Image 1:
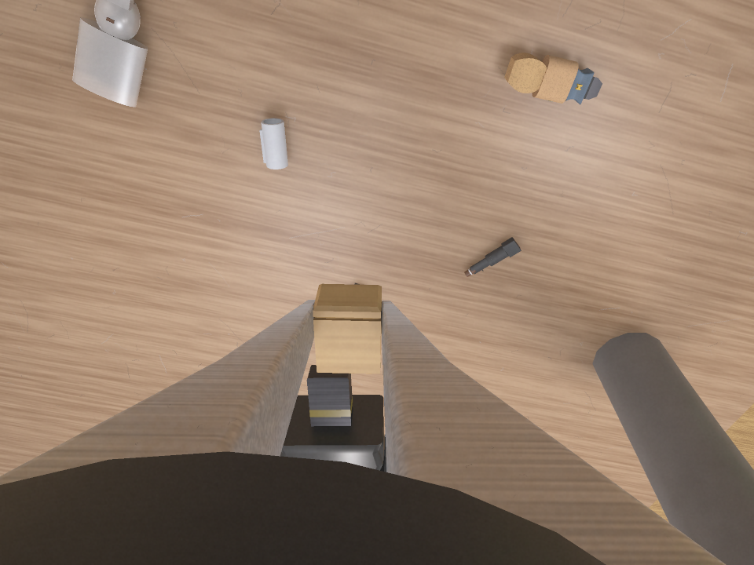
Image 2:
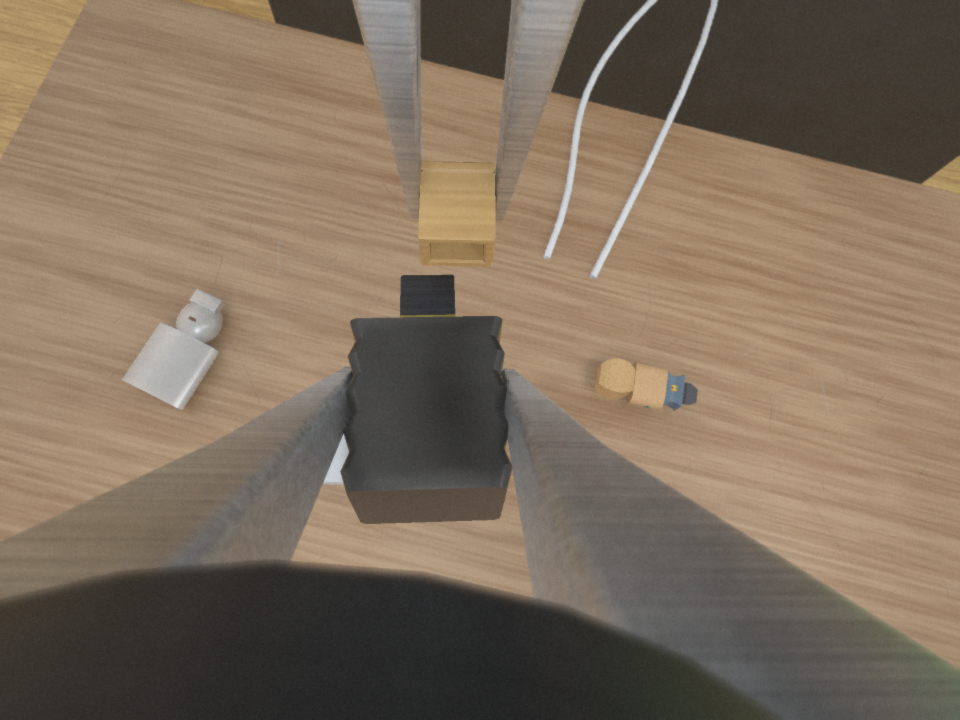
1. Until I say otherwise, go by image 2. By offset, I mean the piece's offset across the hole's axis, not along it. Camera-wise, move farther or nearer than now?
Nearer

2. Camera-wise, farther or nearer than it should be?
Farther

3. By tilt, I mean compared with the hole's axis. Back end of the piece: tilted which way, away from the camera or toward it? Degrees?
Toward the camera, 9°

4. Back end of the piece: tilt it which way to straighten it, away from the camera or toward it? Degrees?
Away from the camera, 9°

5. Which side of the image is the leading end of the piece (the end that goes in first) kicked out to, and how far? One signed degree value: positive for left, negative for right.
2°

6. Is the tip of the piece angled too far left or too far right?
Too far left

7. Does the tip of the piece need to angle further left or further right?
Further right

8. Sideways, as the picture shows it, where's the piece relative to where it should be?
Too far left

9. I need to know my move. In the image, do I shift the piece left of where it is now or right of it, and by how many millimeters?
Right of it, 7.2 mm

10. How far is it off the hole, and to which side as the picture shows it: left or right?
7.2 mm to the left
